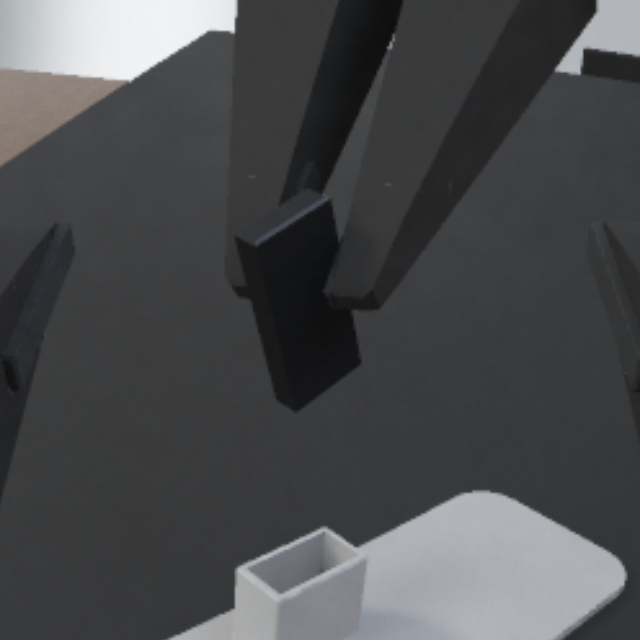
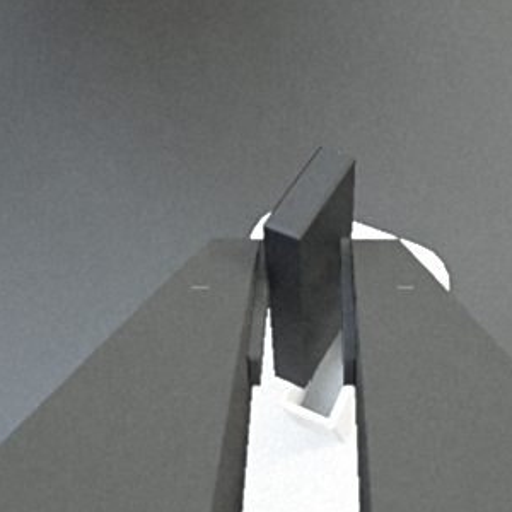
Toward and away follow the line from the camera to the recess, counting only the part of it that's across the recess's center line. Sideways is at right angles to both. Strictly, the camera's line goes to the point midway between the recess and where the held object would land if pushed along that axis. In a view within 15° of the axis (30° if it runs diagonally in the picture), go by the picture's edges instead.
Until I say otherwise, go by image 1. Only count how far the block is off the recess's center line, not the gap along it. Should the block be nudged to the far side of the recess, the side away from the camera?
No
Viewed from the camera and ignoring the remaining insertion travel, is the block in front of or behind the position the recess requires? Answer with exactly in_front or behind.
behind
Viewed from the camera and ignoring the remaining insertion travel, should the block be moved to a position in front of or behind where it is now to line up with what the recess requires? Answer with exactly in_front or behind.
in_front
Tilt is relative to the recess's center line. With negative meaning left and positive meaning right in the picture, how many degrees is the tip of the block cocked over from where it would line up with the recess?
14°
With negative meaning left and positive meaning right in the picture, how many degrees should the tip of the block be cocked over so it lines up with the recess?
-14°
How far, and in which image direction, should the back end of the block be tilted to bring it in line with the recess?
14° to the right
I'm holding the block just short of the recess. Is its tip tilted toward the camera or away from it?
Away from the camera.
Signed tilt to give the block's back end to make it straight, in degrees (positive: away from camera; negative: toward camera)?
+15°
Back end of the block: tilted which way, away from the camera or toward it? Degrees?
Toward the camera, 15°
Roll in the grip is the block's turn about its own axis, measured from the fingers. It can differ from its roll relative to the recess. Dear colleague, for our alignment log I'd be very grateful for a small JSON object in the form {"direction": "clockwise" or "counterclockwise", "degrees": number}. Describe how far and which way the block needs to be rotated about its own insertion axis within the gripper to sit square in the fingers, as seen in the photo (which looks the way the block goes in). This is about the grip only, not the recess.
{"direction": "counterclockwise", "degrees": 27}
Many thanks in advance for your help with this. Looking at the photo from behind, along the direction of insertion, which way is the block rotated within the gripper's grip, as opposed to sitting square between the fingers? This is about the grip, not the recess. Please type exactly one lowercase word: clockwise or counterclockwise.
clockwise
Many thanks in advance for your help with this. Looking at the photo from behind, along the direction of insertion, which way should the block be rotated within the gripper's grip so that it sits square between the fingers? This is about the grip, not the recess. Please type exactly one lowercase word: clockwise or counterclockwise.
counterclockwise
